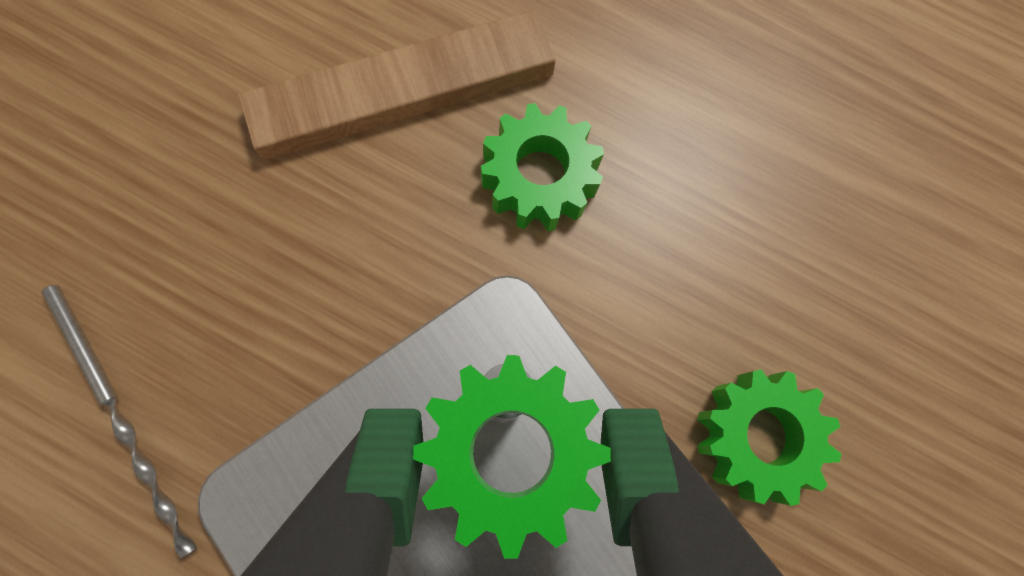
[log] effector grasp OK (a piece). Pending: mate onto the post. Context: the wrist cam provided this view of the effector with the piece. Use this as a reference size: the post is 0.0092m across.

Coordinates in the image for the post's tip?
x=506, y=390
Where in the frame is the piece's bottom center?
x=511, y=452
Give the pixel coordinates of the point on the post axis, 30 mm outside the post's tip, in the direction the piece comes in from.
x=513, y=373
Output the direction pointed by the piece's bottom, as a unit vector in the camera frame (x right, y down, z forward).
[0.00, 0.22, 0.98]
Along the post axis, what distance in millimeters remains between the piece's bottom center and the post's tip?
Can't tell exactly from nearly end-on: probably 2 to 14 mm. A side view would settle it.
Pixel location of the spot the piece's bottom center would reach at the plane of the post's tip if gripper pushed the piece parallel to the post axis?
x=509, y=451
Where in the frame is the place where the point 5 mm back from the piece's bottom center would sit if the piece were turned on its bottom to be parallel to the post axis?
x=513, y=453
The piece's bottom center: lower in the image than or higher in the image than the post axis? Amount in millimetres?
lower, 10 mm
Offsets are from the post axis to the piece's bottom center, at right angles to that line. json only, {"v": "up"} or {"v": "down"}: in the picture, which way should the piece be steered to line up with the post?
{"v": "up"}
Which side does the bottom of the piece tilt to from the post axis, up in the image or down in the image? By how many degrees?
0 degrees
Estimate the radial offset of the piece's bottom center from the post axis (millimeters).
10 mm
